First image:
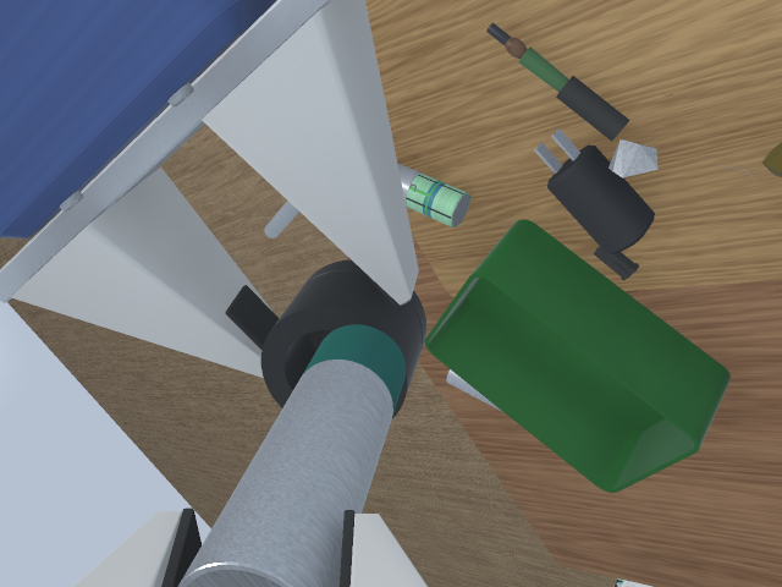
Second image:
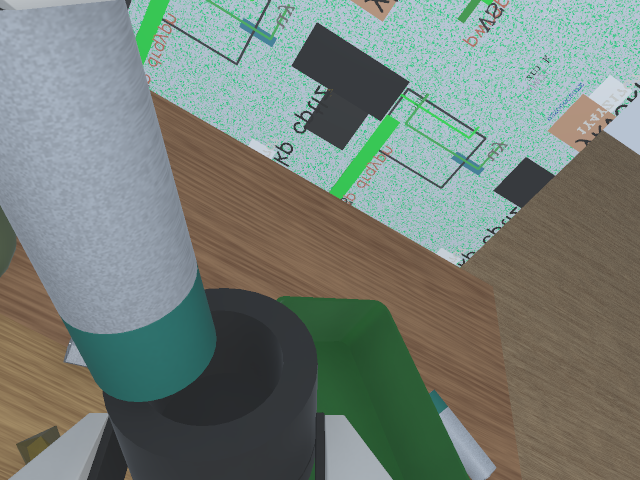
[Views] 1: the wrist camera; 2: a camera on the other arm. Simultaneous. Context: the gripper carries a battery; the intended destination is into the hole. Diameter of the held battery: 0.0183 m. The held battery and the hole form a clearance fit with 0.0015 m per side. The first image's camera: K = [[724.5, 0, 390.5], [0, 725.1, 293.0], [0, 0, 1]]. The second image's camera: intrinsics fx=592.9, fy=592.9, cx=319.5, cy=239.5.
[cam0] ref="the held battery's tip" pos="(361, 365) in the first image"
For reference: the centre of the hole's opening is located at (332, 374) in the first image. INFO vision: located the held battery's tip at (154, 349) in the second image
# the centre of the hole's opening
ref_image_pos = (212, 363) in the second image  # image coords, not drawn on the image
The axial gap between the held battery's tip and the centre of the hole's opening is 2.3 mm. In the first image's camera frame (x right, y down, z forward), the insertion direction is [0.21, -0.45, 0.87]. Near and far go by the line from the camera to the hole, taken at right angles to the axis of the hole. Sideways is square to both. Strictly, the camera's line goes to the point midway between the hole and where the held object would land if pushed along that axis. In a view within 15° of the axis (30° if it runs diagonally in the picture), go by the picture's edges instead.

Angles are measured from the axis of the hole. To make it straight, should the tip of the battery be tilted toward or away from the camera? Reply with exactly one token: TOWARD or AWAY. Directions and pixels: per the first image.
TOWARD
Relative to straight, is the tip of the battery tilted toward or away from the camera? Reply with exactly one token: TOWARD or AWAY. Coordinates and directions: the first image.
AWAY
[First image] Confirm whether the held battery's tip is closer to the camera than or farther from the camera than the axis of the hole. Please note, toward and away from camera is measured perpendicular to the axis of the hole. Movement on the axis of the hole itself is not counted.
closer
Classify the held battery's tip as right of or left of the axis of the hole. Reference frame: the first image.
right
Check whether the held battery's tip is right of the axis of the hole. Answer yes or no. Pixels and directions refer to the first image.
yes
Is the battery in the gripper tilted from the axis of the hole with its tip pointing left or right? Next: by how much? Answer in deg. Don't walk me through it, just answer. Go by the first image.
0 deg
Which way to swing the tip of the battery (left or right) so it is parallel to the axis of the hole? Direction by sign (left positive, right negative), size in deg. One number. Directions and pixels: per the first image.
0
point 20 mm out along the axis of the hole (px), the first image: (302, 434)
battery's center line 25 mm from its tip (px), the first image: (329, 435)
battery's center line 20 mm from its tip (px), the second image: (115, 250)
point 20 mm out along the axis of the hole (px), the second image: (196, 264)
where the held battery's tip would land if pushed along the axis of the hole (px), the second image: (157, 359)
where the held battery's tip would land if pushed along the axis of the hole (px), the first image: (364, 358)
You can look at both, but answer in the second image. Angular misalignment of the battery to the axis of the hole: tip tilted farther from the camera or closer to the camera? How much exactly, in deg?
0 deg
